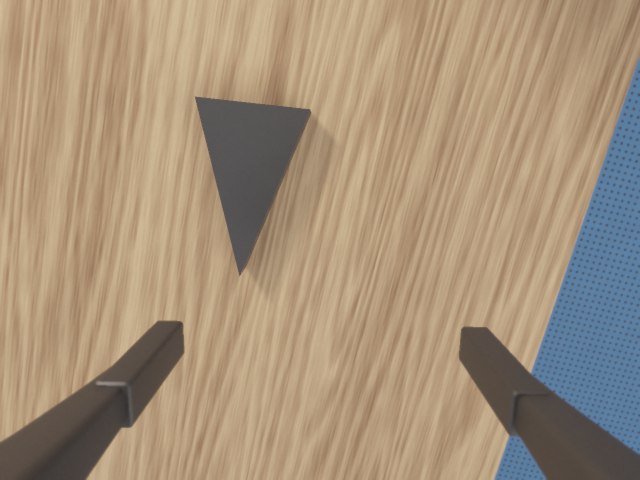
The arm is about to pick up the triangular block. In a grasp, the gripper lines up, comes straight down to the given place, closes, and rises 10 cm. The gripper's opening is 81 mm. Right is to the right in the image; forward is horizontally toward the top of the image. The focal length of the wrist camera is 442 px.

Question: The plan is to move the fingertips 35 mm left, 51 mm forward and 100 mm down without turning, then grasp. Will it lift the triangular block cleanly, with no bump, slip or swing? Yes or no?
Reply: Yes

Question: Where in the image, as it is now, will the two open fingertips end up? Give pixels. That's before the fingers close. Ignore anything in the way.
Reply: (170, 158) and (333, 161)

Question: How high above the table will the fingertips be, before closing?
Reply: 10 mm

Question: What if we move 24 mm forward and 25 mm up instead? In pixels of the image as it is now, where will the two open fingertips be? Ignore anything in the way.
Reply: (145, 282) and (498, 289)

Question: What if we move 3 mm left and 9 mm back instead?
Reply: (174, 366) and (446, 371)

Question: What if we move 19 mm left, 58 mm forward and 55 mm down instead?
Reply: (170, 140) and (377, 144)

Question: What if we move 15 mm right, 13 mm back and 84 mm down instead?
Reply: (271, 293) and (437, 297)
